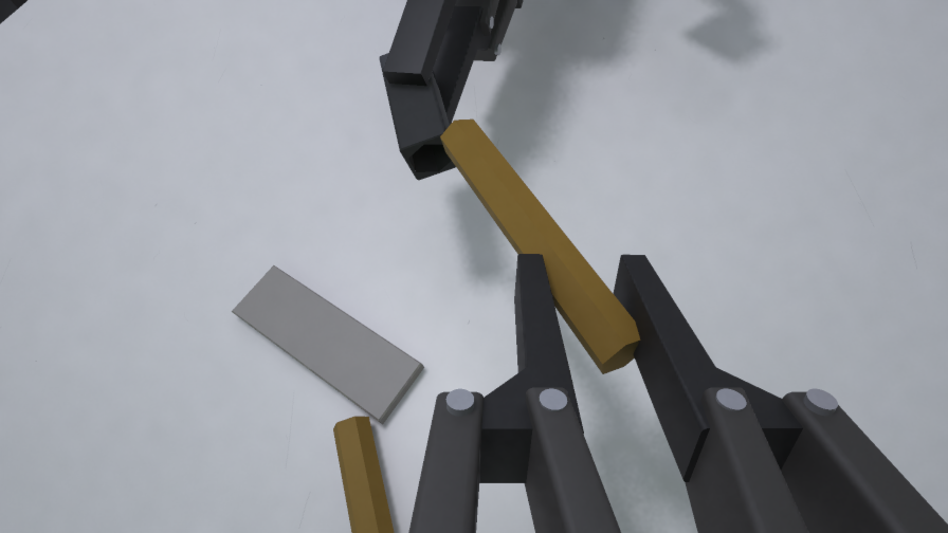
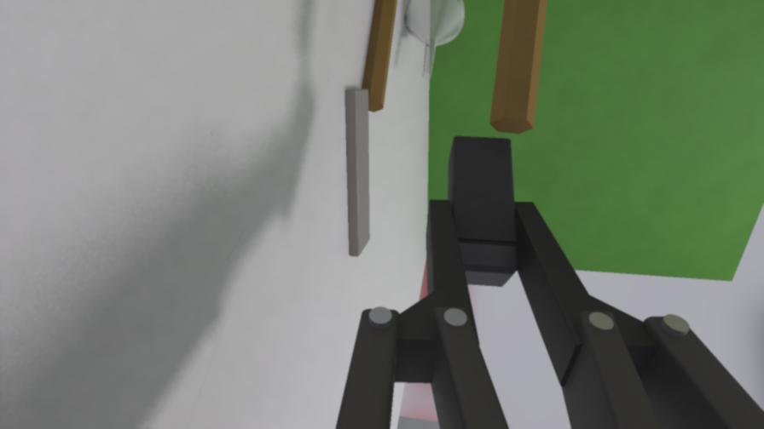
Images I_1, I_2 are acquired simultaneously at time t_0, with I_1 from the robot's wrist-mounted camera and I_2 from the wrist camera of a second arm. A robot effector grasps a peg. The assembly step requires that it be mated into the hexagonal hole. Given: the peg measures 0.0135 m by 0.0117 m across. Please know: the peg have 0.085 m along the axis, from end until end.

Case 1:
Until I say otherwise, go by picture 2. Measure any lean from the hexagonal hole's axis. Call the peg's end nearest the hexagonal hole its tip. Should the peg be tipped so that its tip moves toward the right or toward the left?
Its tip should move toward the right.
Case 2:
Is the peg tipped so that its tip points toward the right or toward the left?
Its tip points toward the left.
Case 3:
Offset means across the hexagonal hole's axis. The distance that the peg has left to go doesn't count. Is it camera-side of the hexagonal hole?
Yes.
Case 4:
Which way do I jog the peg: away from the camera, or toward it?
away
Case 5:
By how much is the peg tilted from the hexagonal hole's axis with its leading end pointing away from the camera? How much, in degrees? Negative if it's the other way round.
14
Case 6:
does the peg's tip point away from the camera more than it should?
yes
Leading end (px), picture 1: x=459, y=135
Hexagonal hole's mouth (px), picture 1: x=431, y=158
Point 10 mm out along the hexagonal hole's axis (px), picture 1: x=437, y=182
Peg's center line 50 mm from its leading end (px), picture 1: x=543, y=247
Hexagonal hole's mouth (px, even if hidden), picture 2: x=478, y=150
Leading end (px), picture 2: x=511, y=125
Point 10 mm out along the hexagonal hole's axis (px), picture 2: x=477, y=126
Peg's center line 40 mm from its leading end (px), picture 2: x=524, y=11
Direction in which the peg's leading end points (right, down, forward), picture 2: [-0.16, 0.97, -0.17]
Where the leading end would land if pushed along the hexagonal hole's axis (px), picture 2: x=511, y=131
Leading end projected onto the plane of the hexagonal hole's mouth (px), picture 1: x=458, y=131
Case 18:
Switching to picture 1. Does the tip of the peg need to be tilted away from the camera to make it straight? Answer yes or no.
no
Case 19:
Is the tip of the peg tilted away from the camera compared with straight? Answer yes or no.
yes
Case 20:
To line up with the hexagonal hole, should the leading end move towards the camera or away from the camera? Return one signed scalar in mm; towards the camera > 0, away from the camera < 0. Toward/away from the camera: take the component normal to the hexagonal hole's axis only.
-9.5
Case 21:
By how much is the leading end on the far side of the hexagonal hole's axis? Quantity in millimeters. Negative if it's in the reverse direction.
-9.5
